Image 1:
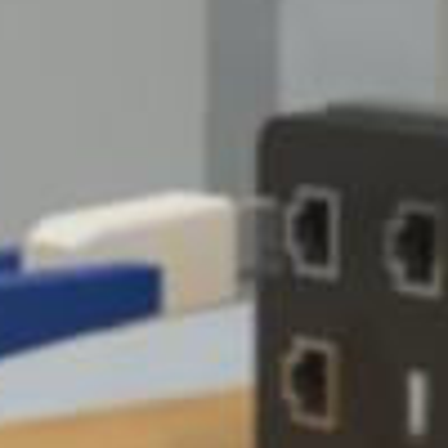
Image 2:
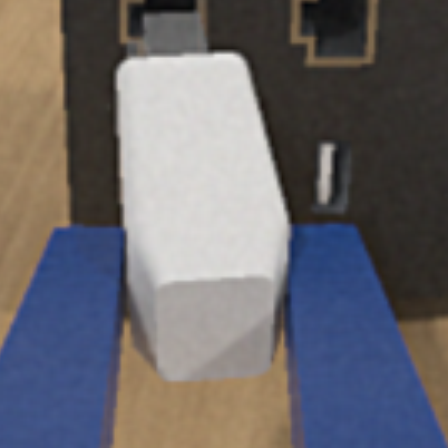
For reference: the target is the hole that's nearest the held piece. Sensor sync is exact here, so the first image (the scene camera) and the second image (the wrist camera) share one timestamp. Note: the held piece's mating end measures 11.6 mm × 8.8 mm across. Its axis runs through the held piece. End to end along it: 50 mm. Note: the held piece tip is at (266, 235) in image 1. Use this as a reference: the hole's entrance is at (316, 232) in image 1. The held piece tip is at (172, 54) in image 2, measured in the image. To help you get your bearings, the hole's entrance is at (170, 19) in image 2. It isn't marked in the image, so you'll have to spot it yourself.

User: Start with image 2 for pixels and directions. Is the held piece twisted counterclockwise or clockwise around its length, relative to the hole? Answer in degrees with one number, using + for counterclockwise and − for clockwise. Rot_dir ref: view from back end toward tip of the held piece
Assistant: 1

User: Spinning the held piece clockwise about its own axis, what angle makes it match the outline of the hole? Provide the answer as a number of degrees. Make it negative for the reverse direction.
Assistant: 1

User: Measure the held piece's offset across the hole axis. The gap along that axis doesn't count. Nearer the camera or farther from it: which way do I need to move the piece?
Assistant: Farther from it.

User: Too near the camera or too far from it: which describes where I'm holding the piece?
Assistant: Too near the camera.

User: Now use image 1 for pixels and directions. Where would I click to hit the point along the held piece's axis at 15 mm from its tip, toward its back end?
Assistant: (204, 248)

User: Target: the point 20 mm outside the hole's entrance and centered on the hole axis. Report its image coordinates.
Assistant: (227, 246)

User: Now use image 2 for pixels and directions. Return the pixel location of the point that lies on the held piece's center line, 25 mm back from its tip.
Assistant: (190, 169)

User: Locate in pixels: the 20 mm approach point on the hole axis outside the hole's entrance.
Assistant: (166, 94)

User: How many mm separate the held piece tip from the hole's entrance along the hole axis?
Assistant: 11.8 mm

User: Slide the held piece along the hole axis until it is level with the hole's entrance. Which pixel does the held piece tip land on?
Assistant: (174, 12)

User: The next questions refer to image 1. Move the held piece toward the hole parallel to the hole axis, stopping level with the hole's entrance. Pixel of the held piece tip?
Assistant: (318, 226)

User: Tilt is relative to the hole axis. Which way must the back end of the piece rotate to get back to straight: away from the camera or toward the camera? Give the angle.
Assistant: Away from the camera, 5°

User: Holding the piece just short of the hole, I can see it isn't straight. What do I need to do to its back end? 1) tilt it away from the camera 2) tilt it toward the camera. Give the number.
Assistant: 1
